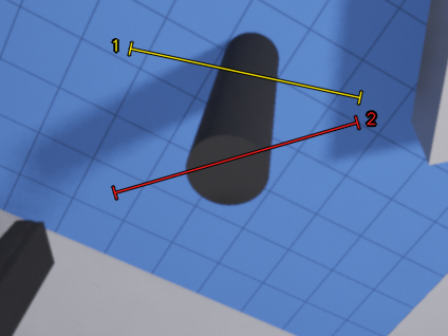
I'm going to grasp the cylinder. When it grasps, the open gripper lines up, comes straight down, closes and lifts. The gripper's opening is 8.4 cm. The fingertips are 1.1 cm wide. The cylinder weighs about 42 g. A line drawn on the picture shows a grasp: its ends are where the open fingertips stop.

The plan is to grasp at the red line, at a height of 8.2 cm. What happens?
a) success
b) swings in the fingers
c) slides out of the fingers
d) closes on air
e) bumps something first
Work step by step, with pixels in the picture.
Open fingertips: [114, 192] and [357, 122]
Way in: clear.
The fingers overlap it by 1.1 cm from their tips.
Width at the pads: 2.4 cm
Once gripped, the pads press on it head-on.
Weight: about 42 g
Center of mass: [242, 103], 0.2 cm horizontally from the middle of where it's gripped
The pads can hold that.
Answer: a
